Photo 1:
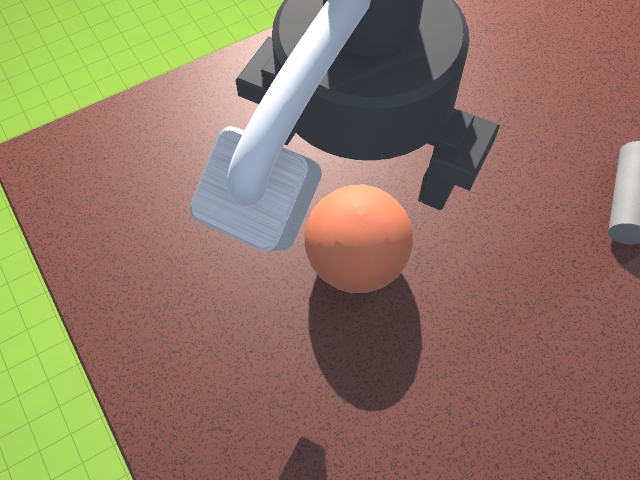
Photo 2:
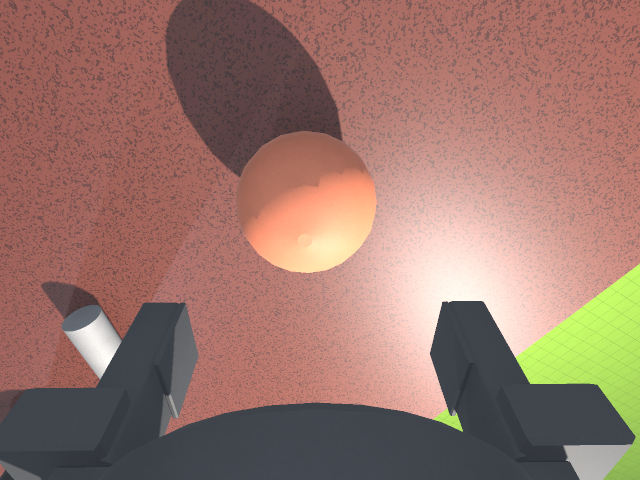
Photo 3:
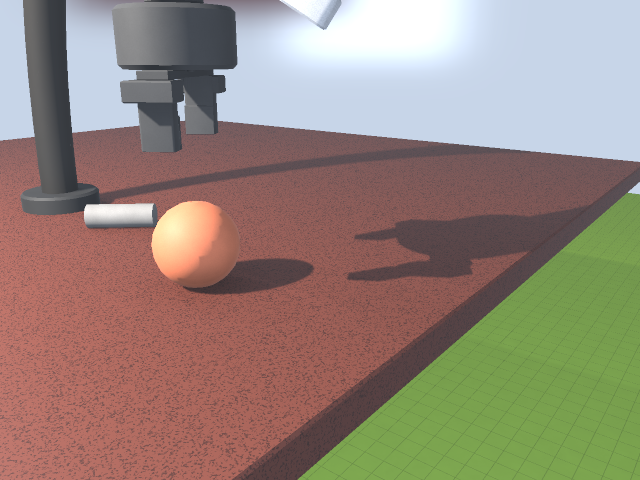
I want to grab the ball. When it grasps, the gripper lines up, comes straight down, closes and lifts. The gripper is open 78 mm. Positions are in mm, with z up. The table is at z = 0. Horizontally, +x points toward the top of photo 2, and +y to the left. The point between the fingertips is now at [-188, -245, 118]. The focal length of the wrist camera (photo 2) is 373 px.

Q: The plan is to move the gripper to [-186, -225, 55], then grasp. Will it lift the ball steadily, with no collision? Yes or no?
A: No

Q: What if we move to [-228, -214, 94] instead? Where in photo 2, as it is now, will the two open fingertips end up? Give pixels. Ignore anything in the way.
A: [153, 355] and [335, 354]

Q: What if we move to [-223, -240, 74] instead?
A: [223, 313] and [388, 312]

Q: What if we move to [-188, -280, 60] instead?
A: [306, 233] and [477, 233]

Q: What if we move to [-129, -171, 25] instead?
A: [58, 81] and [235, 82]

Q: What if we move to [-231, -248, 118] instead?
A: [221, 410] and [424, 408]

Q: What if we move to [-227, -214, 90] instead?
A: [157, 346] and [334, 345]

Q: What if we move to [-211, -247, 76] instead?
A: [233, 296] and [407, 295]
